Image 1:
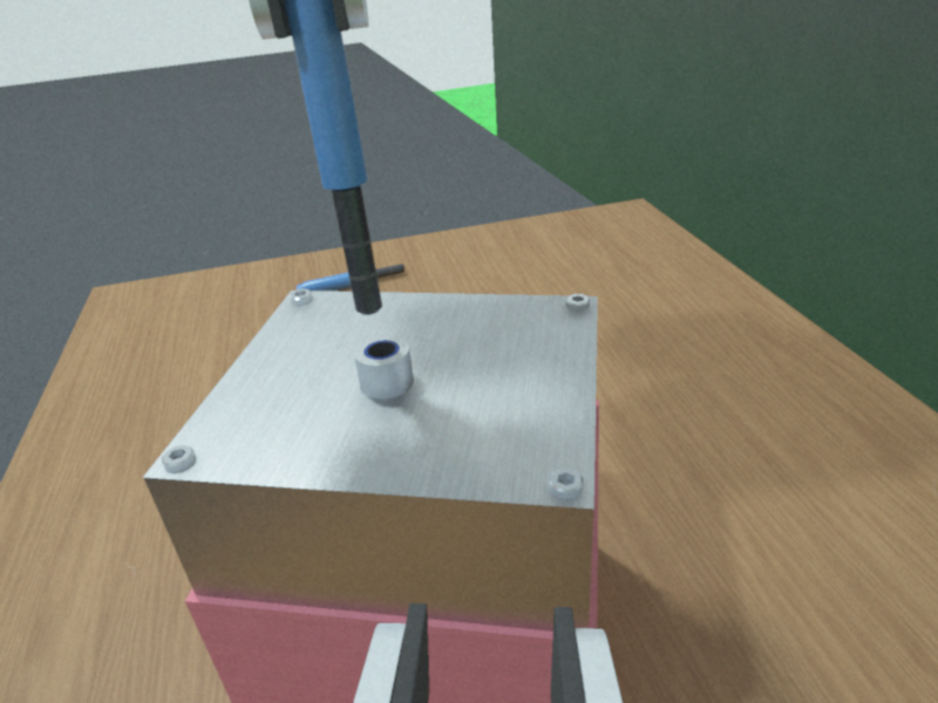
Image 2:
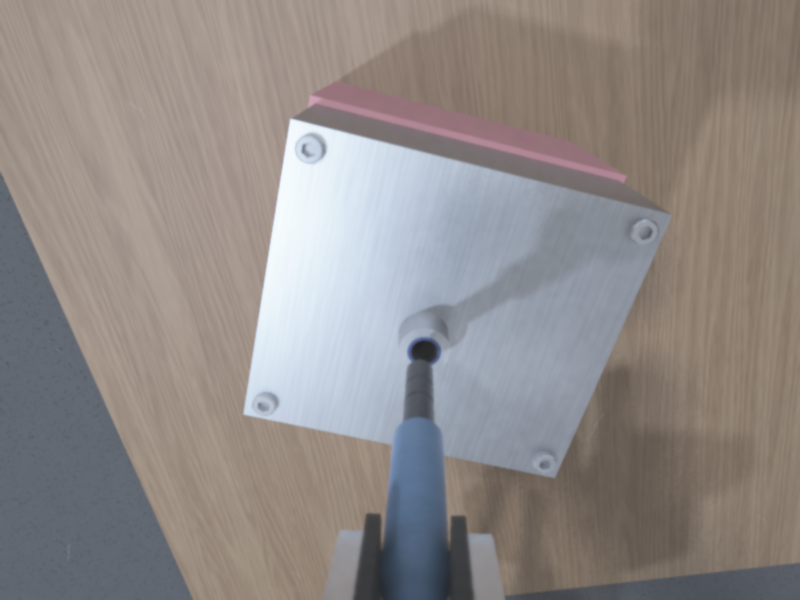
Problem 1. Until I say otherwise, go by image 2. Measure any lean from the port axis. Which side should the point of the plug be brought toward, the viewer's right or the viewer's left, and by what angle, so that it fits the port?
The viewer's left, 2°
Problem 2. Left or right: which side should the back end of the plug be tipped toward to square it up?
Right
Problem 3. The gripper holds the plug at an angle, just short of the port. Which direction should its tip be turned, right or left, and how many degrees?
Left, 2 degrees
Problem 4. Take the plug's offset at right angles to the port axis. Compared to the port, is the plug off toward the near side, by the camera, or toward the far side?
Toward the near side, 1 mm.
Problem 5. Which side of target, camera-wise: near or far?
Near.
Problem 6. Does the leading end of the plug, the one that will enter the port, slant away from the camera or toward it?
away
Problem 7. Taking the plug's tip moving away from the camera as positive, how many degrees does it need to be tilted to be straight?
-5°
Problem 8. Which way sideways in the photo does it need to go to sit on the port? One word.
right
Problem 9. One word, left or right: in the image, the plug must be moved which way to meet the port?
right
